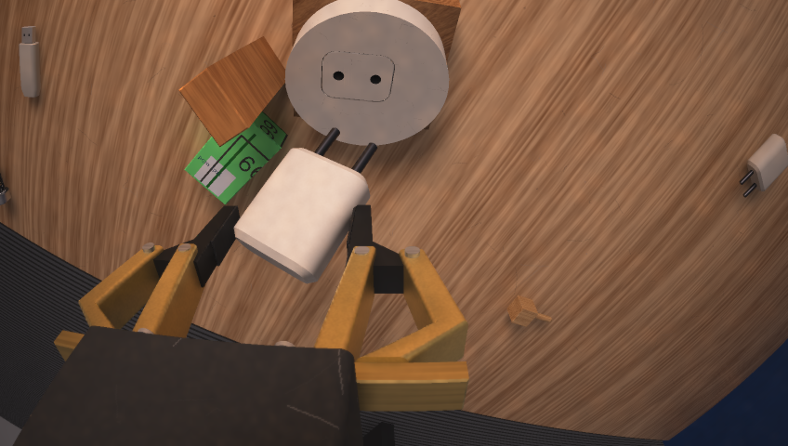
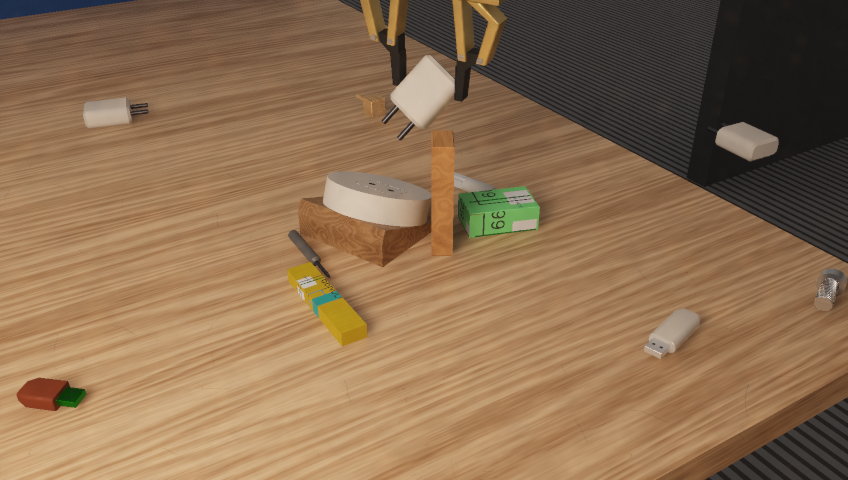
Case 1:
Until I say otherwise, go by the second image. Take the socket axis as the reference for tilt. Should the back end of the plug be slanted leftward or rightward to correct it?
It should be slanted leftward.

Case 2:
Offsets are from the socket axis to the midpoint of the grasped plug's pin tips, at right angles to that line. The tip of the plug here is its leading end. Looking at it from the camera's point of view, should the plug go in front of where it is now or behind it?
front

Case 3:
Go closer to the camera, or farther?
Closer.

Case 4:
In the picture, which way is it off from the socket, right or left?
left

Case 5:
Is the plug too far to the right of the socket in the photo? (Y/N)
N

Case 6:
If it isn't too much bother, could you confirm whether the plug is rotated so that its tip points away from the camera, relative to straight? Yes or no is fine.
Yes

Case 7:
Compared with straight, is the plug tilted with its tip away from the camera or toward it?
It's tilted with its tip away from the camera.
